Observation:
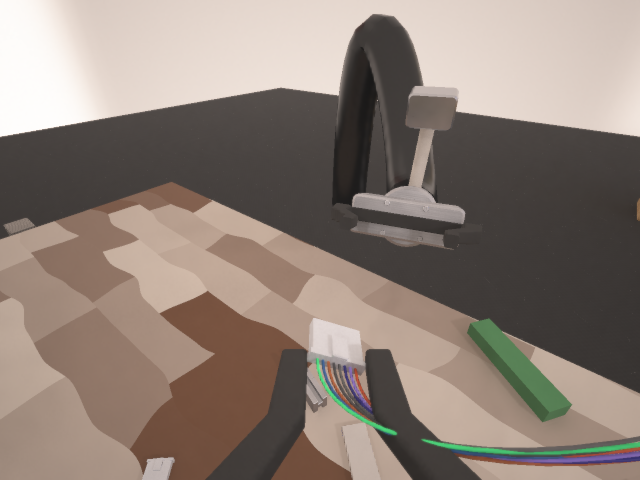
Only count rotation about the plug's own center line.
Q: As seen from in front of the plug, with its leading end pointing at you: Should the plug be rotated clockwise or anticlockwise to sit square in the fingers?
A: Clockwise
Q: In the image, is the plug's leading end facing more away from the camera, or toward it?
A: Away
